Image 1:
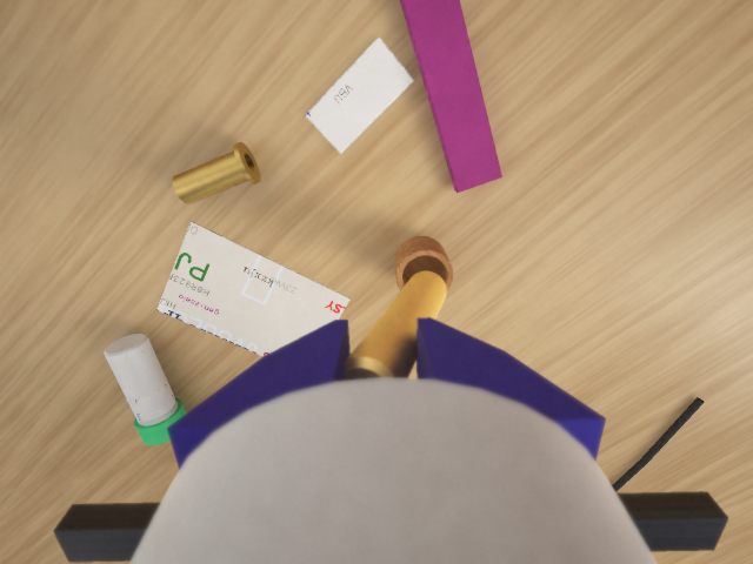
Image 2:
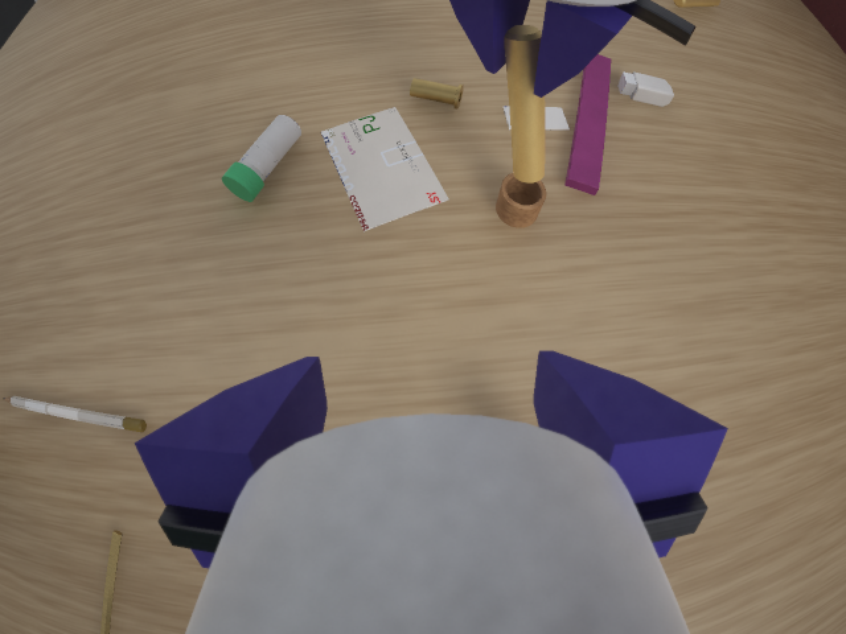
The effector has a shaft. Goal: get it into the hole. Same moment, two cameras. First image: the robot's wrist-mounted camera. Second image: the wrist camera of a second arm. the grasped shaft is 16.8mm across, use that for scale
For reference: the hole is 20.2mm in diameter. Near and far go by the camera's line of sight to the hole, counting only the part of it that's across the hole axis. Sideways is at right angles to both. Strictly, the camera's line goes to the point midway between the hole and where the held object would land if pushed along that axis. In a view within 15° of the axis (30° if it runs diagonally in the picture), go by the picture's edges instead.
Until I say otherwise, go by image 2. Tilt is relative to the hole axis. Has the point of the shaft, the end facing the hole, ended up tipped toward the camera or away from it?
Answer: Toward the camera
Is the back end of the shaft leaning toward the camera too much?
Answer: No
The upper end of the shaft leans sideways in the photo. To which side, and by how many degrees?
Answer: Left, 15.4°
